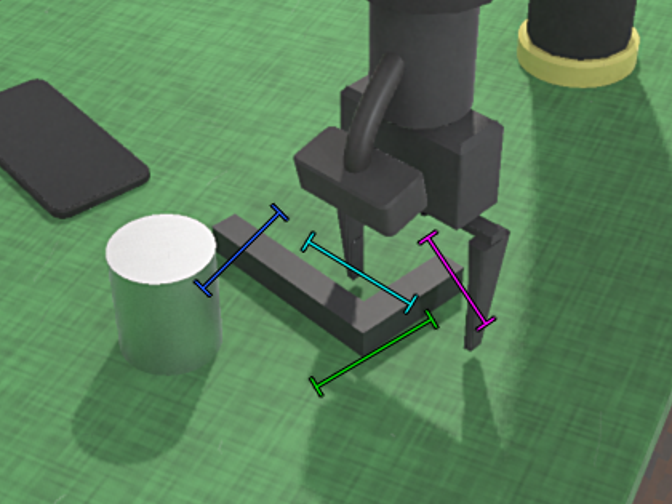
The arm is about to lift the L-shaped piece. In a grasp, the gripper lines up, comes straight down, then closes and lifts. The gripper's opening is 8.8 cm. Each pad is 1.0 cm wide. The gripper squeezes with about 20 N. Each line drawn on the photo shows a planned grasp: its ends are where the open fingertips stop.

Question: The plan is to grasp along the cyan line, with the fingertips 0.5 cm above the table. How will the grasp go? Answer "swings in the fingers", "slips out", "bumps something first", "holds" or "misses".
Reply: bumps something first
